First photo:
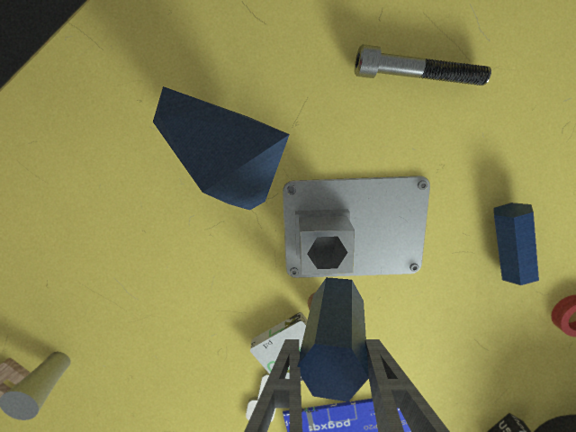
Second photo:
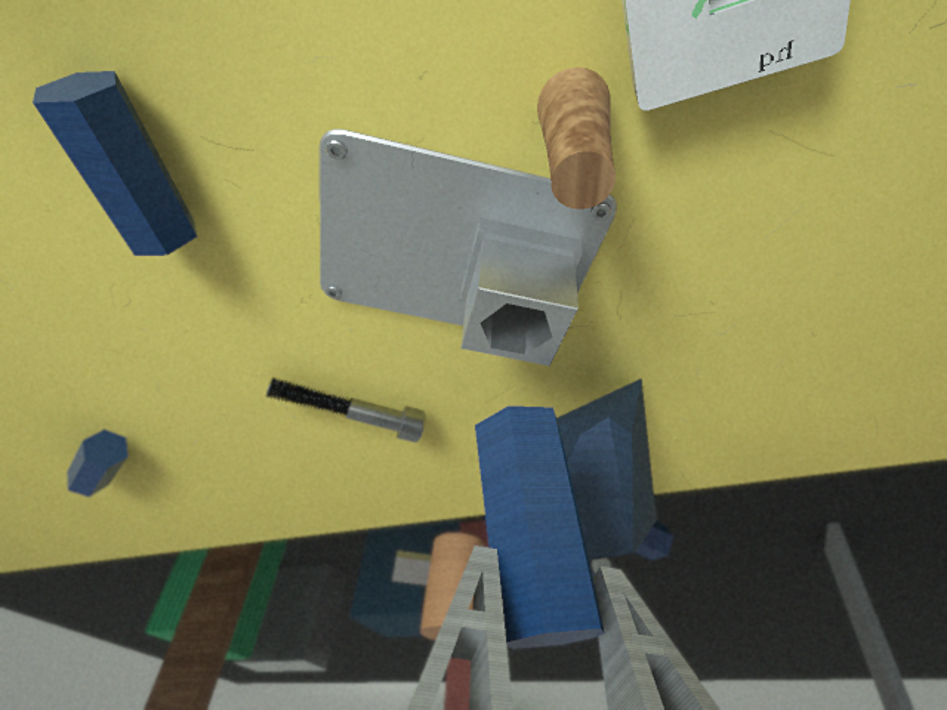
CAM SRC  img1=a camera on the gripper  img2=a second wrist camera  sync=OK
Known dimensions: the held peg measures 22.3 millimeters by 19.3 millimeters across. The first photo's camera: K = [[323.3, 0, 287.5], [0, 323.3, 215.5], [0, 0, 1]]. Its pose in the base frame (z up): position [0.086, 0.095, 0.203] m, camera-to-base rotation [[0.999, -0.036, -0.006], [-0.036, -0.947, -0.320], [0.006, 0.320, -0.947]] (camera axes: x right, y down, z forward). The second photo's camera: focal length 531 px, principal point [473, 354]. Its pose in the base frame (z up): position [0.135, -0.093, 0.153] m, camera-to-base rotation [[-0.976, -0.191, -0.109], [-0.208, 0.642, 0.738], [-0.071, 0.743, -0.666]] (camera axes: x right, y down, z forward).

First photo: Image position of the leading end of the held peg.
[338, 298]

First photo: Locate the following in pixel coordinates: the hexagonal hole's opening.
[327, 253]

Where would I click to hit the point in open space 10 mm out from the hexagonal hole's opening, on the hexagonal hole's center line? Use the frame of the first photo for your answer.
[329, 261]

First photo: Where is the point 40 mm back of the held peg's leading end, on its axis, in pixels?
[332, 357]

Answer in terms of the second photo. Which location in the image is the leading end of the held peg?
[518, 426]

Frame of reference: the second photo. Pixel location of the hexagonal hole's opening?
[516, 330]

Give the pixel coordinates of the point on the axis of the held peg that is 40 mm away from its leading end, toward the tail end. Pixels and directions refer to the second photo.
[547, 600]

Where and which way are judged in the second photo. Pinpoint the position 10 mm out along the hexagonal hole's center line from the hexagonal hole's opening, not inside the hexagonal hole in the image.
[516, 354]

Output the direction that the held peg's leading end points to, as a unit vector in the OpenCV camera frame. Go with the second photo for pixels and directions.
[-0.10, -0.81, 0.57]

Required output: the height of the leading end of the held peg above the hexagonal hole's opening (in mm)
37.7 mm

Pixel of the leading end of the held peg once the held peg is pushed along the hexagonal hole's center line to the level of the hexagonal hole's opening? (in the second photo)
[520, 320]

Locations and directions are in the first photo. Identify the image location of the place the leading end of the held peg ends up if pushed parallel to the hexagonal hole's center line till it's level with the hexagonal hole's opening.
[327, 260]

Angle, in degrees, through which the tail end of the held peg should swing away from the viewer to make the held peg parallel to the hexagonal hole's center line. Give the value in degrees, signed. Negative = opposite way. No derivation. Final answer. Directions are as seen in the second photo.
-7

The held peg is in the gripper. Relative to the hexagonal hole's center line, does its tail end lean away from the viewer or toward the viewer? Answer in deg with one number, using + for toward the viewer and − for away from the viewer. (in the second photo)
-7

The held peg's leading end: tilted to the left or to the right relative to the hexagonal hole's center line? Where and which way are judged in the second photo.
Left

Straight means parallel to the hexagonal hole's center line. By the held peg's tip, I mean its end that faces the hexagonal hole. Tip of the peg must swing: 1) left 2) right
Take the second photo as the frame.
2

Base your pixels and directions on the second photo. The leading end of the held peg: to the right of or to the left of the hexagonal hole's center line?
Right

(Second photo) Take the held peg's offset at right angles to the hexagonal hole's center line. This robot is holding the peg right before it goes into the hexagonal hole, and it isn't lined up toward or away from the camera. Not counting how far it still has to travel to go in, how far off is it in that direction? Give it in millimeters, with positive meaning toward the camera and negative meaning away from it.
+4.3 mm

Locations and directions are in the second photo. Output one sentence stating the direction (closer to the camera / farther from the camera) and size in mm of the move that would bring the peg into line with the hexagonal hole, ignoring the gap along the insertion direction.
Move it 4.3 mm farther from the camera.
